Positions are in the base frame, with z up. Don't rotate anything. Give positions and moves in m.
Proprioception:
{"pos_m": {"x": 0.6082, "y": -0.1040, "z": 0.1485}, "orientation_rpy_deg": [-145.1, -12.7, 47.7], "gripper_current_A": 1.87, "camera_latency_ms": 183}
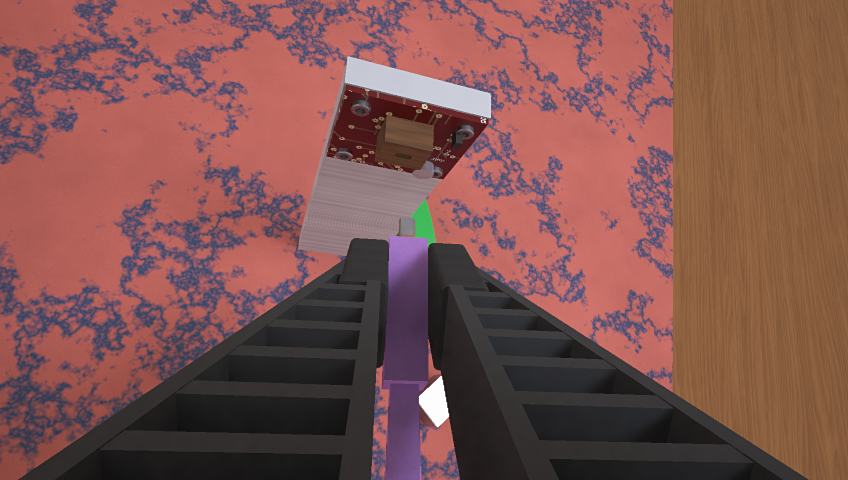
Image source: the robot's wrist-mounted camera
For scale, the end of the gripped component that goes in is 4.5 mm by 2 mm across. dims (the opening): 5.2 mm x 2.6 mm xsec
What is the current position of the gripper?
{"x": 0.6082, "y": -0.1040, "z": 0.1485}

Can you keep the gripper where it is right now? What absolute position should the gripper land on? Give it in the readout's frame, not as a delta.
{"x": 0.6082, "y": -0.1040, "z": 0.1485}
